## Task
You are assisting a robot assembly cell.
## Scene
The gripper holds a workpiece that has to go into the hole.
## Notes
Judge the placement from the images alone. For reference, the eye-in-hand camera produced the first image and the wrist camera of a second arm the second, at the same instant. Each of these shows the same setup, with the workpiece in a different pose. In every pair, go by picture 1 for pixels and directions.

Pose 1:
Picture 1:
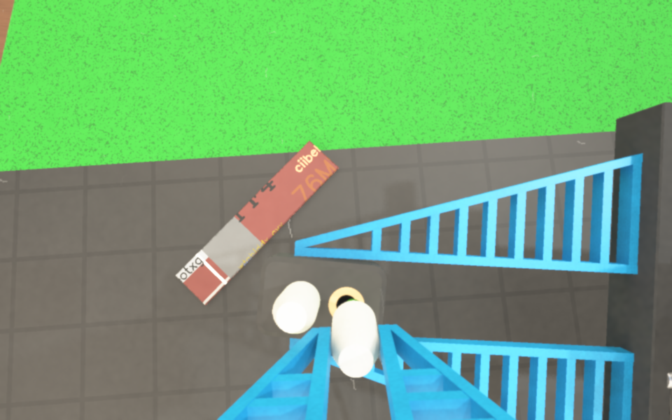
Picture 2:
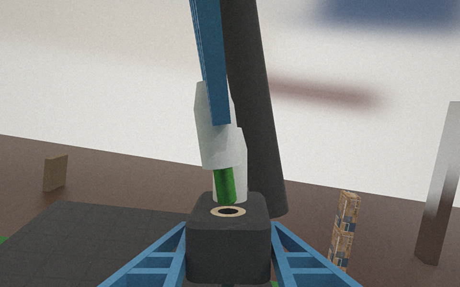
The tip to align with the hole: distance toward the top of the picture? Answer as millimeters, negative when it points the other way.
0

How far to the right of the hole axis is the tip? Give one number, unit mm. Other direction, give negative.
2
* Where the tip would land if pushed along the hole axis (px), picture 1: [353, 305]
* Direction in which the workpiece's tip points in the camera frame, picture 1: [0.02, -0.12, 0.99]

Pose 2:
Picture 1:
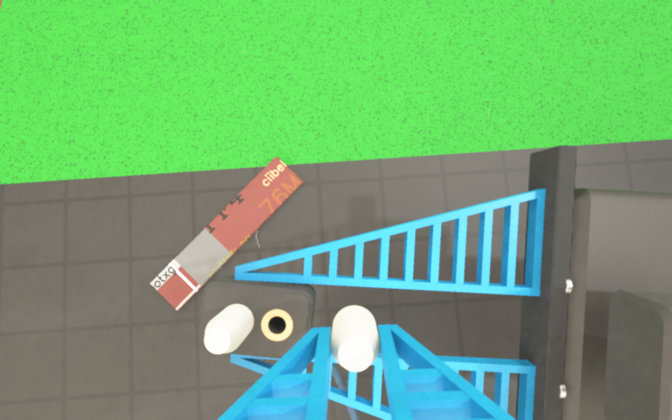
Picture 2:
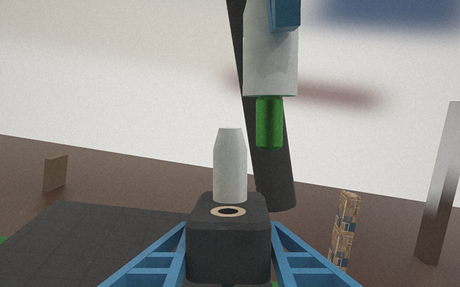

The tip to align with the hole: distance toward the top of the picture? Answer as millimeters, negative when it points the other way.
-7

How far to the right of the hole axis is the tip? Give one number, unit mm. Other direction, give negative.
24
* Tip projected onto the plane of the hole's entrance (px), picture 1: [353, 302]
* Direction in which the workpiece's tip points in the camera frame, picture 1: [0.03, 0.00, 1.00]

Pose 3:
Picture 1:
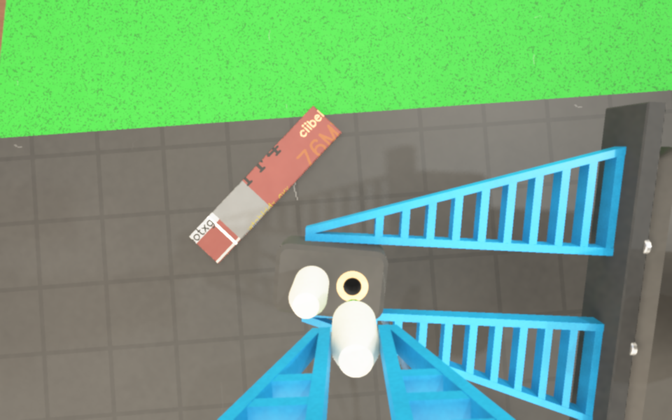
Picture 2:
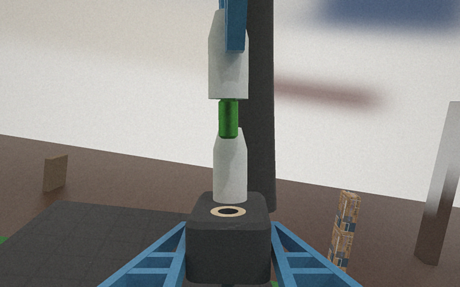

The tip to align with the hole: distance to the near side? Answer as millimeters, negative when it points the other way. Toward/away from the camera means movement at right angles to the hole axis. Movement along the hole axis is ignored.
0

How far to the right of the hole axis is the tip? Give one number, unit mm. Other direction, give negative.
0
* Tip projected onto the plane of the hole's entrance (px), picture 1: [352, 286]
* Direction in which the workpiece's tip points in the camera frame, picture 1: [0.02, -0.12, 0.99]

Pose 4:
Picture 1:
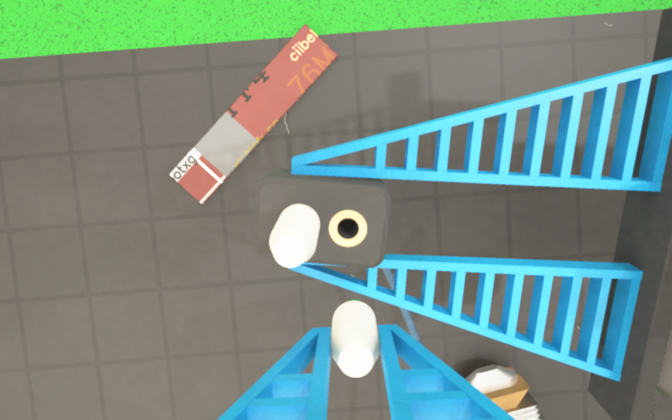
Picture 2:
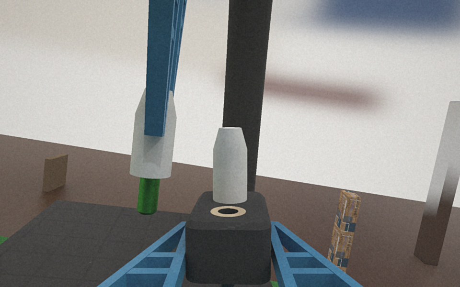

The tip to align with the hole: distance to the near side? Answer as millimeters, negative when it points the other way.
23

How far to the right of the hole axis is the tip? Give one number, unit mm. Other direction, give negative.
1
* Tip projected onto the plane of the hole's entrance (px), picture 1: [353, 307]
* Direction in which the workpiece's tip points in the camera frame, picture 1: [0.02, -0.12, 0.99]
